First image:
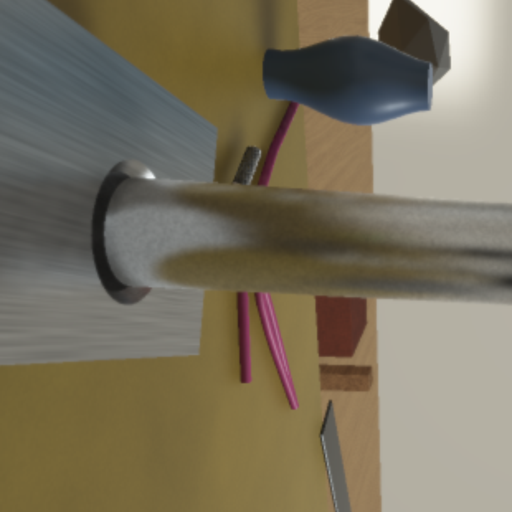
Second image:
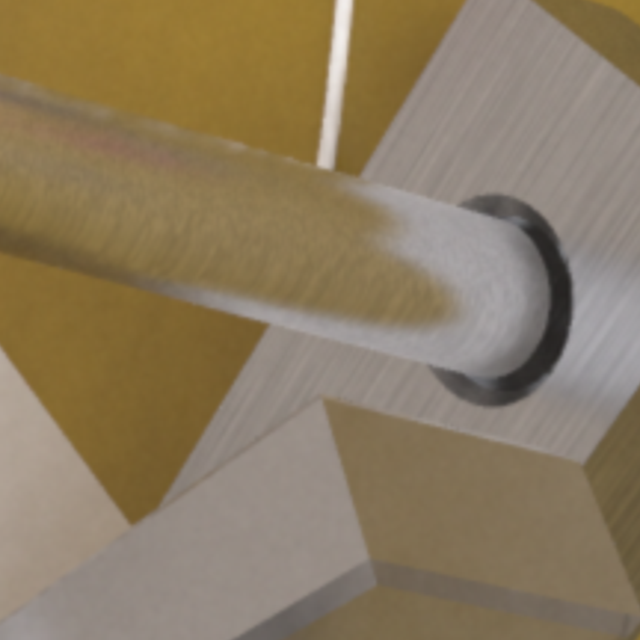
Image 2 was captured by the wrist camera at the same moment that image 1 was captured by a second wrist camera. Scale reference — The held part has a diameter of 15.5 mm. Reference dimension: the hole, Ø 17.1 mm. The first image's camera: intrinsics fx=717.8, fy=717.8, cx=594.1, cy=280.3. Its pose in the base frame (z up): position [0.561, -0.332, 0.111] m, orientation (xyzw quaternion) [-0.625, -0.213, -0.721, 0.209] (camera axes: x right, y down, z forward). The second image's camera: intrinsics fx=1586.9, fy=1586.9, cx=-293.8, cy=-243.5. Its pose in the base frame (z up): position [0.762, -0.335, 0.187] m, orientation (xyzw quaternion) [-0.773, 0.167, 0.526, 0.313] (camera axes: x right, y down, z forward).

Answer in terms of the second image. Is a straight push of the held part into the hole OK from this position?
Yes. It's lined up and straight, so guide it straight in.
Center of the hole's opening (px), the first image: [132, 232]
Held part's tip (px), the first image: [134, 231]
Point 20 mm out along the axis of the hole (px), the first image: [279, 240]
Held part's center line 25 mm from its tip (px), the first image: [316, 242]
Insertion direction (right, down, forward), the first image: [-0.99, -0.05, -0.13]
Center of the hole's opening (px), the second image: [488, 298]
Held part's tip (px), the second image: [486, 296]
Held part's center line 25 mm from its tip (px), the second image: [280, 239]
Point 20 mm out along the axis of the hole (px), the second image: [324, 252]
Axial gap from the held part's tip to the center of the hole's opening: 0.2 mm
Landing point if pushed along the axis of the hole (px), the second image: [487, 296]
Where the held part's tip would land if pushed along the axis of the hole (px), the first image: [132, 231]
